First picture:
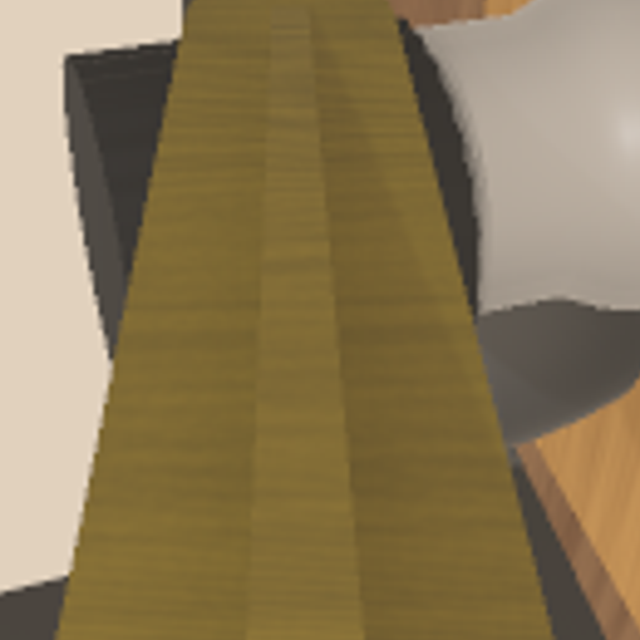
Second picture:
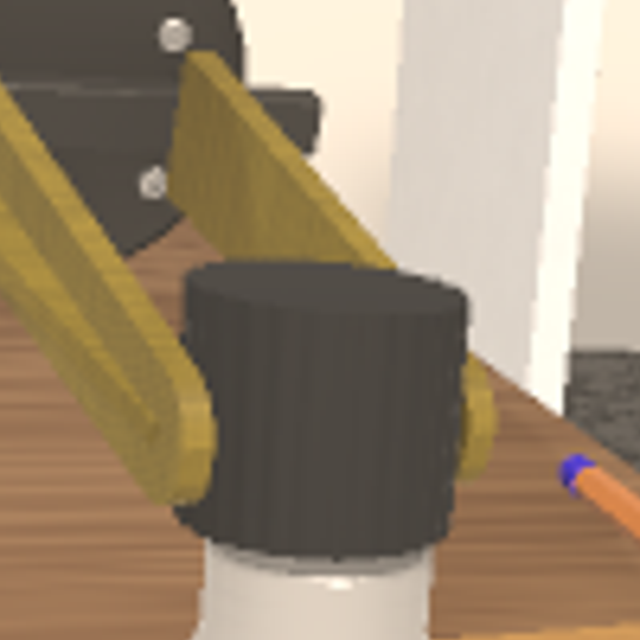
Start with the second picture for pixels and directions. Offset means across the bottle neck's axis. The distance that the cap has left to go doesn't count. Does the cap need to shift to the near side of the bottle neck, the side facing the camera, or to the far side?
near
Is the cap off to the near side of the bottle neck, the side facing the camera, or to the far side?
far
